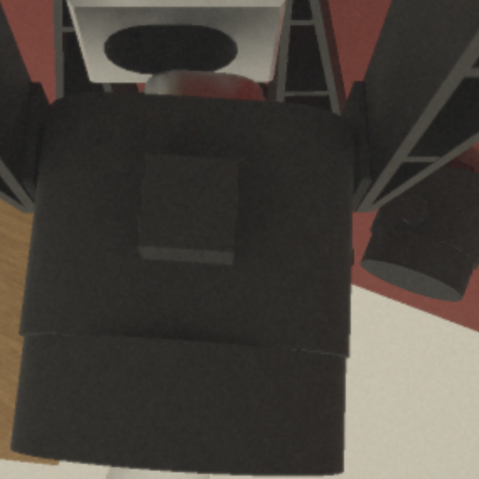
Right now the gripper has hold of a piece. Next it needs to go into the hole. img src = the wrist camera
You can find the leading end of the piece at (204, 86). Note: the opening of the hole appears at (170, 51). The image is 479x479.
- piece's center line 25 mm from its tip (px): (193, 229)
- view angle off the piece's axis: 68 degrees
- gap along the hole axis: 6.2 mm
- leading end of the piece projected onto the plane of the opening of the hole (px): (204, 55)
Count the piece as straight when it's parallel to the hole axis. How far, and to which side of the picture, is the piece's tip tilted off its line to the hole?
4° to the right
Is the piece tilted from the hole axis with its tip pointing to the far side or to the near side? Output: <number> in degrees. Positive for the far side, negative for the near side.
-6
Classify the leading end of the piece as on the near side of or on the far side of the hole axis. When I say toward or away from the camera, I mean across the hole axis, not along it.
far side
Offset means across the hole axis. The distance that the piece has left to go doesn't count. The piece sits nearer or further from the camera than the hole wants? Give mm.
Further, 1.3 mm.
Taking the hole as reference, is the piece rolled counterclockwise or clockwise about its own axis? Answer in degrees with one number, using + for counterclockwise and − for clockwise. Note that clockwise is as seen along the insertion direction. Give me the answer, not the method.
0
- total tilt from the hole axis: 7 degrees
